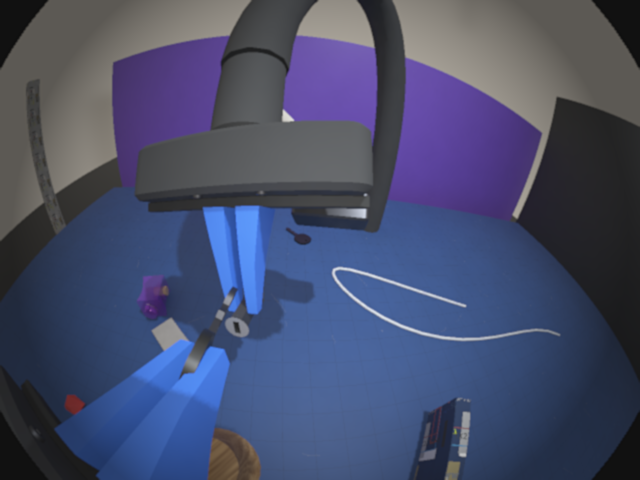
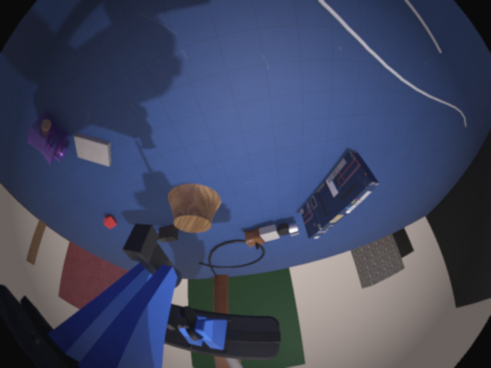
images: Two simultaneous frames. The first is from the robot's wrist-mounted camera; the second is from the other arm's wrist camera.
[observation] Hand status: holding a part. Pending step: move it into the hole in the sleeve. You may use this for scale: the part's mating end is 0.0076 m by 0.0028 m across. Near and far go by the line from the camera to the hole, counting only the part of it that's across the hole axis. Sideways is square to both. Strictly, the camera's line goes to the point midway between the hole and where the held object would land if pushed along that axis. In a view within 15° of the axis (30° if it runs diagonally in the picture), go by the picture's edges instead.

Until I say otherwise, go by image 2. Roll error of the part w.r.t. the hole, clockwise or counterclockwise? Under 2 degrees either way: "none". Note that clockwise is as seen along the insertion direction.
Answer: clockwise

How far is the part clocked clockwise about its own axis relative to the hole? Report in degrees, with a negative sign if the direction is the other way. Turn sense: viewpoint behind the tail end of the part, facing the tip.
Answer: 25.4

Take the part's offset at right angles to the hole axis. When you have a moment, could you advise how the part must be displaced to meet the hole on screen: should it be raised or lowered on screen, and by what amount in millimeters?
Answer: Raised, 25.4 mm

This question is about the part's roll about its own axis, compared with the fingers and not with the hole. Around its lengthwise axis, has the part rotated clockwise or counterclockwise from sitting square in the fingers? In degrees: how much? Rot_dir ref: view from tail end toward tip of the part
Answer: 29.7 degrees clockwise

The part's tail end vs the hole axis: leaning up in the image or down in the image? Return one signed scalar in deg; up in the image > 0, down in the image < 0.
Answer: 10.0

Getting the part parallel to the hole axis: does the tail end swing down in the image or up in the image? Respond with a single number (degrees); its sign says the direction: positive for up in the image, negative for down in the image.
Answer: -10.0
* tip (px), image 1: (234, 288)
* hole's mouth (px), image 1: (236, 327)
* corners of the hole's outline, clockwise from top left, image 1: (232, 321), (238, 322), (240, 333), (235, 332)
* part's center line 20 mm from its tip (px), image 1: (217, 320)
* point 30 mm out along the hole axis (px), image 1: (214, 369)
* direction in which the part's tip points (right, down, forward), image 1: [0.09, -0.49, 0.86]
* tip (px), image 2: (166, 322)
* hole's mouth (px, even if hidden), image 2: (170, 278)
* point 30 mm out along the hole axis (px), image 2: (187, 295)
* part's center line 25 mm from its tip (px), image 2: (183, 323)
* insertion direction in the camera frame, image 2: [-0.04, -0.81, -0.58]
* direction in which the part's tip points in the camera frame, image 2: [-0.03, -0.70, -0.72]
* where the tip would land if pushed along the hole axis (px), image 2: (165, 322)
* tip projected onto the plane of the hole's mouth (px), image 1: (235, 288)
